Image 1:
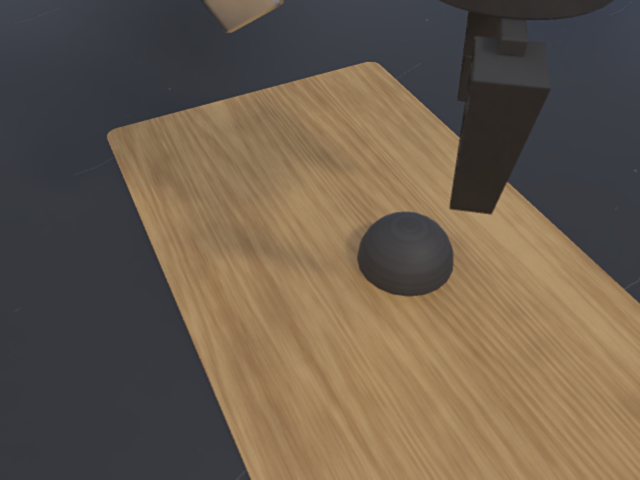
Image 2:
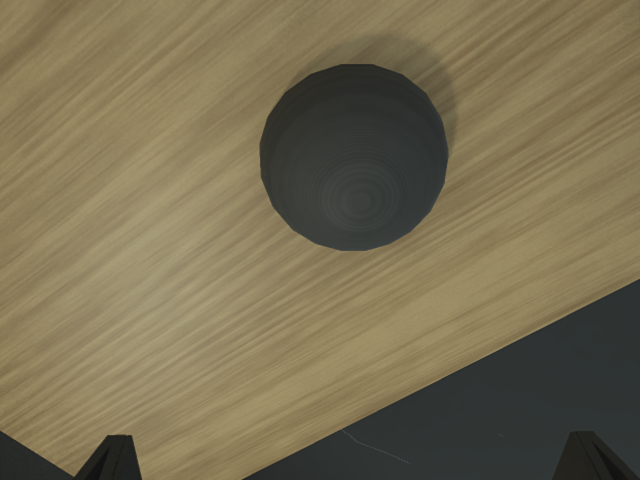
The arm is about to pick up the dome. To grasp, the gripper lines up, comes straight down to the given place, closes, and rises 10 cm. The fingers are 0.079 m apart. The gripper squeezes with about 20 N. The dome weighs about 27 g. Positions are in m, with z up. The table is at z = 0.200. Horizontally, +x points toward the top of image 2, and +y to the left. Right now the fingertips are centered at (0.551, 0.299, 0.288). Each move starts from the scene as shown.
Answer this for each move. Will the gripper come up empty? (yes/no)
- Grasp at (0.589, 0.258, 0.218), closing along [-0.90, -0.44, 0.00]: yes
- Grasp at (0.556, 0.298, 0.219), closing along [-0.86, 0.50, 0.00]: yes
